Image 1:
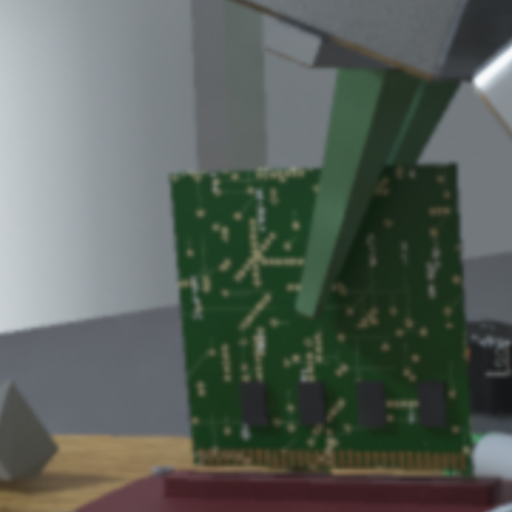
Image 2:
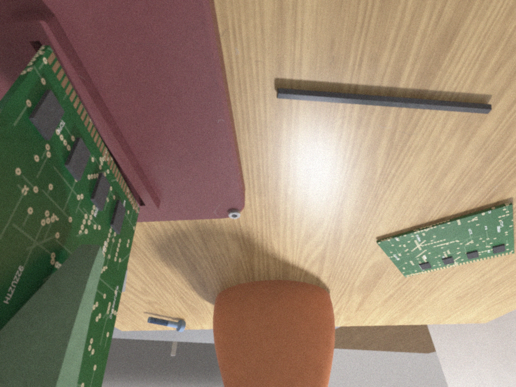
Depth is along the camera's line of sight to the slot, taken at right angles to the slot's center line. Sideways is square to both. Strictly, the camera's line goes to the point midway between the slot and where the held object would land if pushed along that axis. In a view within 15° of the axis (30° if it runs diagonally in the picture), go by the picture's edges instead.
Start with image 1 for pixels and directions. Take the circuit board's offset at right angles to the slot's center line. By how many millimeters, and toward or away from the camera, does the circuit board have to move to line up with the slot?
1.8 mm away from the camera.
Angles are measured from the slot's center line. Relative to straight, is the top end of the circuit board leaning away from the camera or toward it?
It leans 3 degrees toward the camera.
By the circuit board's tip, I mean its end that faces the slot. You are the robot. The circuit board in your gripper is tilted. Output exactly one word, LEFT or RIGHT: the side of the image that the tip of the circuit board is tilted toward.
RIGHT
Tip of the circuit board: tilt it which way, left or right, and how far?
2° to the left
